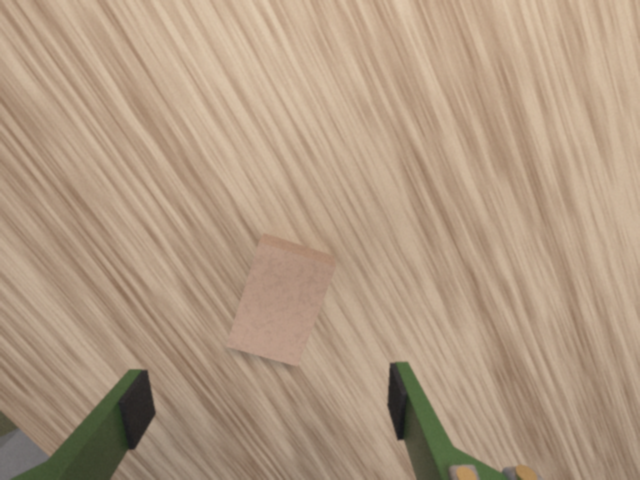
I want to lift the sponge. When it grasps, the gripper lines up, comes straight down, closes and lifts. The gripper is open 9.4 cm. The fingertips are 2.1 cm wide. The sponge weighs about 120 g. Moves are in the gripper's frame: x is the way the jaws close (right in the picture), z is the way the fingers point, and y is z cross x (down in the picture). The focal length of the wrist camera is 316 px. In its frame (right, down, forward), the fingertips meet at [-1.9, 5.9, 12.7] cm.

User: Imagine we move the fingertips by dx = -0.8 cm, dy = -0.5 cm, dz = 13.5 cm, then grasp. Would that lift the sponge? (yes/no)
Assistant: yes

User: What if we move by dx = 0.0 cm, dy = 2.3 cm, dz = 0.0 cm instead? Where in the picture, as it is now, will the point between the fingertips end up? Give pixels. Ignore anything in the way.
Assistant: [274, 433]

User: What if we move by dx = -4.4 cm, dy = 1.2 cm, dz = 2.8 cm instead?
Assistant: [189, 369]
